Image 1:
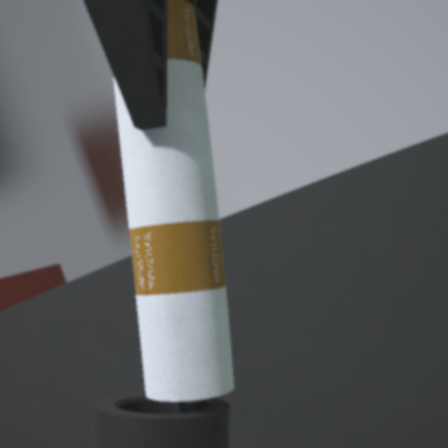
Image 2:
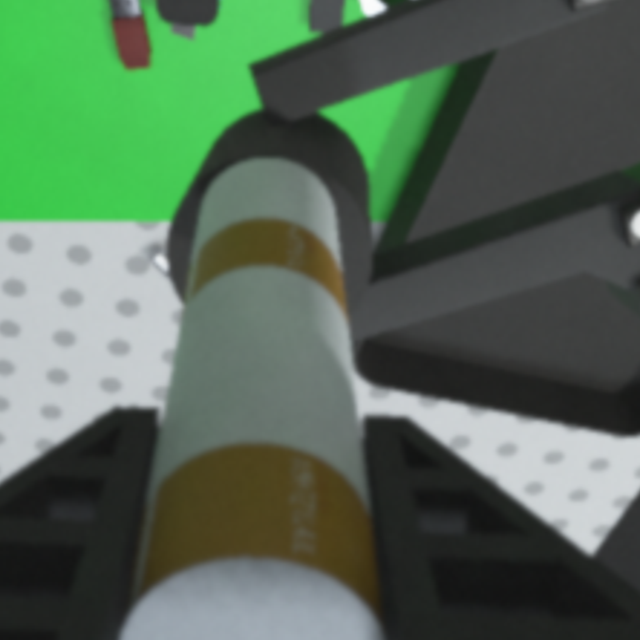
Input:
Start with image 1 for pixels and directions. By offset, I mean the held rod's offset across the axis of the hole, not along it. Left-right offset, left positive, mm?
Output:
-6.5 mm
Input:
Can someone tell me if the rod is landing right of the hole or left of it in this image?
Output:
It's landing right of it.
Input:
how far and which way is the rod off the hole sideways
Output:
6.5 mm right
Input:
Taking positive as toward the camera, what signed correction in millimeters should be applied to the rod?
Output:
-1.9 mm
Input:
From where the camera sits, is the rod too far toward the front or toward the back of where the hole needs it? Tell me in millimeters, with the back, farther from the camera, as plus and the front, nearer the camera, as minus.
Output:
-1.9 mm
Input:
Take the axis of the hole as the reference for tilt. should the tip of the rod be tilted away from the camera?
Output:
no
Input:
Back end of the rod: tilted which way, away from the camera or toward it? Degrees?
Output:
Toward the camera, 2°
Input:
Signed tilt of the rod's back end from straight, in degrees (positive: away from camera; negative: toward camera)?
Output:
-2°
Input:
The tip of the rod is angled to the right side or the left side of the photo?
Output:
It is angled to the right side.
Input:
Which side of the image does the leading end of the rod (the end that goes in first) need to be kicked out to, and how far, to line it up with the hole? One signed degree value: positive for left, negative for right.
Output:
6°
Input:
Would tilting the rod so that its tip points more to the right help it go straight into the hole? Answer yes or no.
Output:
no
